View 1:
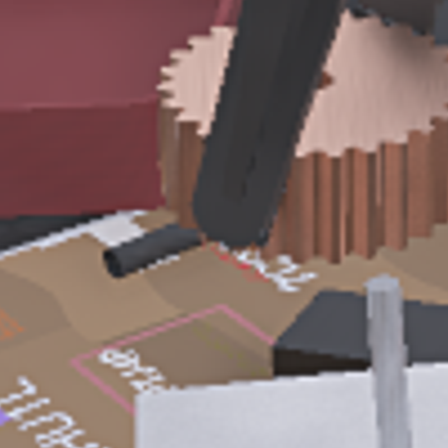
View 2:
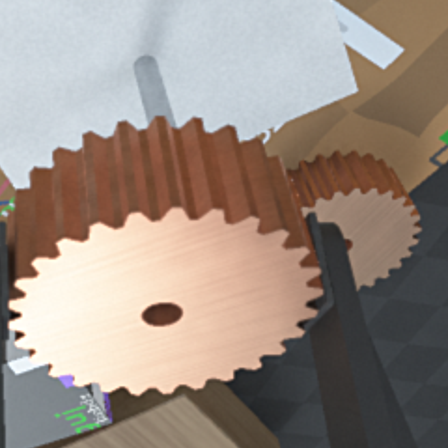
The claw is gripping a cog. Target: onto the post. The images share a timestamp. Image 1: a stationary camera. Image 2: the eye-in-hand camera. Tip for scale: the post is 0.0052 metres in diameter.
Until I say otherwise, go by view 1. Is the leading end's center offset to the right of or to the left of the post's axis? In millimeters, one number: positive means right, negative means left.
-9

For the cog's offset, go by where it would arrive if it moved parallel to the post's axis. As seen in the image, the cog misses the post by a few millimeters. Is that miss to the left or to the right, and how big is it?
To the left, 9 mm

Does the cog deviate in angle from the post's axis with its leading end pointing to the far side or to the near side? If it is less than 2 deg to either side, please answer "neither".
Far side

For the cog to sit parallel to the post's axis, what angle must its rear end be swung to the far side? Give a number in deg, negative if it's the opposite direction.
4

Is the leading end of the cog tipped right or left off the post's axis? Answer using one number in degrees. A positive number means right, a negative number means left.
-4

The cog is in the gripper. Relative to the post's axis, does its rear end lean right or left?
Right

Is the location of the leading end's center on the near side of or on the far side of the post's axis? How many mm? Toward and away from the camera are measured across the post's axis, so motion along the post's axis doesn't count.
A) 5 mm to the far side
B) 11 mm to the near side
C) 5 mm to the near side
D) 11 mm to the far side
C

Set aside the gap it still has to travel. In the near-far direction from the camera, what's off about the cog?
It's too near the camera.
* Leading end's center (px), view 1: (313,184)
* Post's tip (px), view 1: (382,284)
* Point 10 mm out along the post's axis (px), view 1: (377,225)
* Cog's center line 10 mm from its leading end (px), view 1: (313,125)
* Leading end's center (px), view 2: (149,225)
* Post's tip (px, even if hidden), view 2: (175,172)
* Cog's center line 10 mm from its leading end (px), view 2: (156,273)
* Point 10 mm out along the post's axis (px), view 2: (185,208)
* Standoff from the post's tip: 20 mm
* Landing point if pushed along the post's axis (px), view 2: (131,148)
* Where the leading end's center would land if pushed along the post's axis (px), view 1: (324,305)
